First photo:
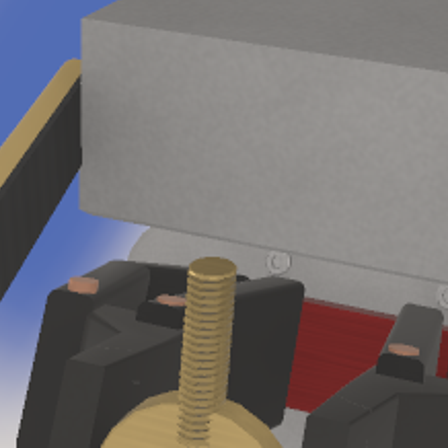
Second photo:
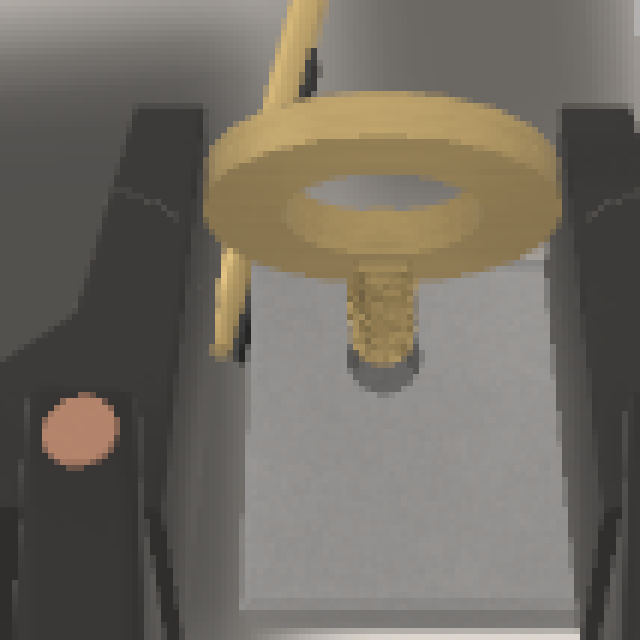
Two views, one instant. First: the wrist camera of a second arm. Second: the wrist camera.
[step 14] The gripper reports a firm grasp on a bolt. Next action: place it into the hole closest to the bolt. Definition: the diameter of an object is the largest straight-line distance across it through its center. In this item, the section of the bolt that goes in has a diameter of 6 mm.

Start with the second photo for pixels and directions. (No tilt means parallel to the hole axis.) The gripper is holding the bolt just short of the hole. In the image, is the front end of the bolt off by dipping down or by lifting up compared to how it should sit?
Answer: down
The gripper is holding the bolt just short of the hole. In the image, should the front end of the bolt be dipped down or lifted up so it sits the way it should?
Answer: up
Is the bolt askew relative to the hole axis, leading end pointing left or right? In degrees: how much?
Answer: 0°
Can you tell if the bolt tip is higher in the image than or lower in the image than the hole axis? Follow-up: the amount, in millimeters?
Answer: higher, 0.1 mm
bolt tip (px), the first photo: (213, 266)
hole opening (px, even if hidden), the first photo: (217, 201)
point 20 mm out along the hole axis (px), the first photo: (211, 353)
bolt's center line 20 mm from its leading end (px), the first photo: (200, 425)
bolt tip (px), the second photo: (381, 334)
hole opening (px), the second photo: (384, 356)
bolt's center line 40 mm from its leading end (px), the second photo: (383, 134)
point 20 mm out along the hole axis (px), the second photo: (384, 302)
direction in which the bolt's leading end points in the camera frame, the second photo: [0.00, 0.56, 0.83]
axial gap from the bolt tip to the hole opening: 8.3 mm
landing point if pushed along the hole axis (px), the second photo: (381, 355)
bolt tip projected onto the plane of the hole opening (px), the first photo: (215, 201)
